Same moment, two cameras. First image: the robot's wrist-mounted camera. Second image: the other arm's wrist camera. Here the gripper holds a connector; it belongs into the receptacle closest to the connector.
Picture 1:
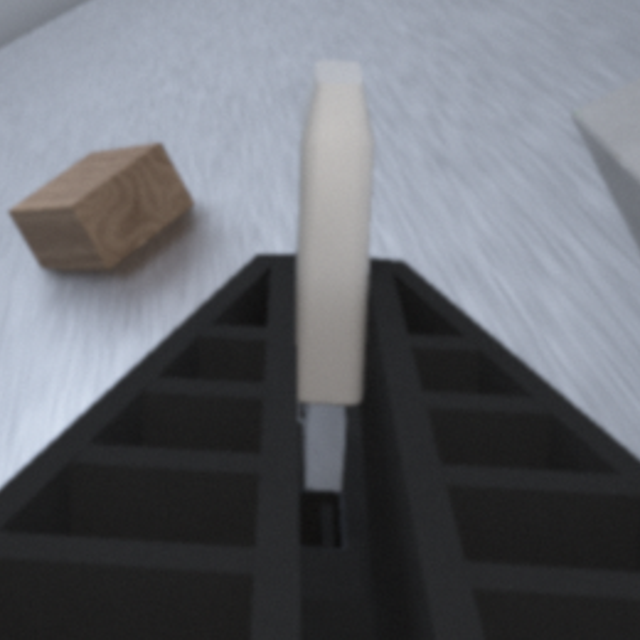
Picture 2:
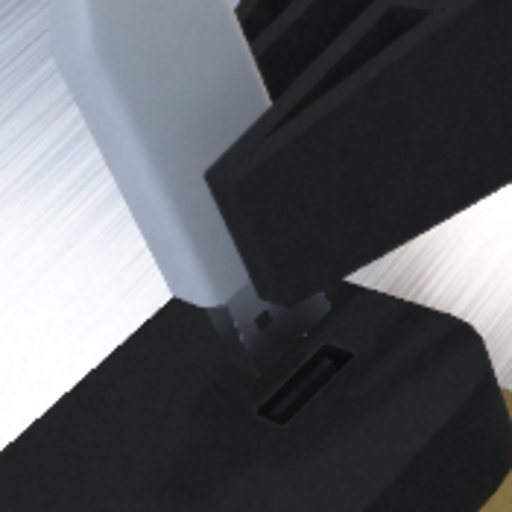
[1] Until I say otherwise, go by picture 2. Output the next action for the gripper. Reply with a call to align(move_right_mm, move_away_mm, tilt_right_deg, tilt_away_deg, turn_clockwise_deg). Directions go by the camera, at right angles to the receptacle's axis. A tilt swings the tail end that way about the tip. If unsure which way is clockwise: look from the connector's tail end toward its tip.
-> align(0.2, 0.1, 0, 0, 0)

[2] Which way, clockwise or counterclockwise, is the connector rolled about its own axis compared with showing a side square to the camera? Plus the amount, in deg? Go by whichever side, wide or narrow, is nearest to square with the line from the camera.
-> 31° counterclockwise
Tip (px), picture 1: [322, 465]
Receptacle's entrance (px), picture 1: [320, 519]
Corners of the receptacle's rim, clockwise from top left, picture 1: [299, 490], [339, 492], [342, 549], [299, 547]
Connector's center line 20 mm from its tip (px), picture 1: [328, 310]
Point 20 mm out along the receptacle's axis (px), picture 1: [326, 367]
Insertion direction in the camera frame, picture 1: [-0.01, 0.97, 0.22]
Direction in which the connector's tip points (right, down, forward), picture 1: [-0.01, 0.97, 0.22]
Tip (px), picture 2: [283, 338]
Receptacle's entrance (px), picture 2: [305, 383]
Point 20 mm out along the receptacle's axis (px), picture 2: [243, 247]
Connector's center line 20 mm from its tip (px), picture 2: [218, 195]
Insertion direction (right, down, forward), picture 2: [0.35, 0.77, 0.54]
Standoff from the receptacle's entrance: 7.1 mm
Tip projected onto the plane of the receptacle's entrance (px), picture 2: [304, 384]
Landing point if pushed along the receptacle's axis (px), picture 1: [320, 518]
